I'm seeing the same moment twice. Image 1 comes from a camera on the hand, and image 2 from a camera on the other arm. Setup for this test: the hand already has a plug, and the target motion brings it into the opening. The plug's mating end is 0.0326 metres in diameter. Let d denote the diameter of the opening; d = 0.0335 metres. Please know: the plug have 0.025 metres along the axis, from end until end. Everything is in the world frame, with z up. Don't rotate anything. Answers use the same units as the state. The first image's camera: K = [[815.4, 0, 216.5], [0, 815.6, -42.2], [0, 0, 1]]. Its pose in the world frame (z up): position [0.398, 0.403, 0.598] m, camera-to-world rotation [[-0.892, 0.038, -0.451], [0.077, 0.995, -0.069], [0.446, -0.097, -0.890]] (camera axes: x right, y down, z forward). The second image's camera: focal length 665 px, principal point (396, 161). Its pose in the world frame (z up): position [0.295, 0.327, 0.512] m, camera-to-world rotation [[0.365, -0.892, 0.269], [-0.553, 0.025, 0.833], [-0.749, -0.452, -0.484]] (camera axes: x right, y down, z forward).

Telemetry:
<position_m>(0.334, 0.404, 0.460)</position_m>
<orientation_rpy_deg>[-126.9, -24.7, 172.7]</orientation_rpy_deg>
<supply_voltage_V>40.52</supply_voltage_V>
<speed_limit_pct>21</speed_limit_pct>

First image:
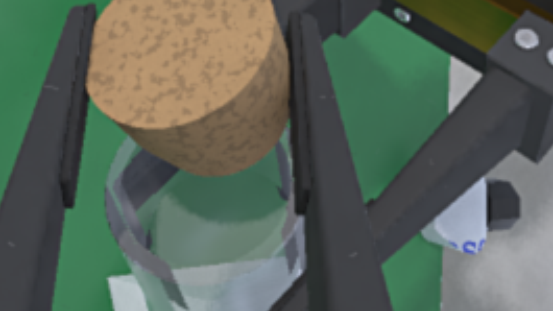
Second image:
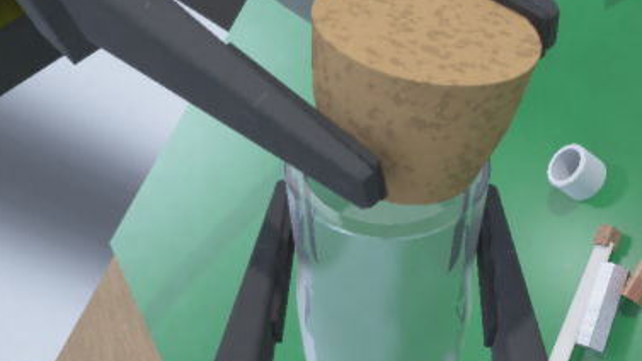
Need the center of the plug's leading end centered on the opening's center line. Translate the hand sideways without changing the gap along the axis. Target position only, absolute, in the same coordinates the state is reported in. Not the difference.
(0.341, 0.411, 0.462)
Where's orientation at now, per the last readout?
[-126.9, -24.7, 172.7]
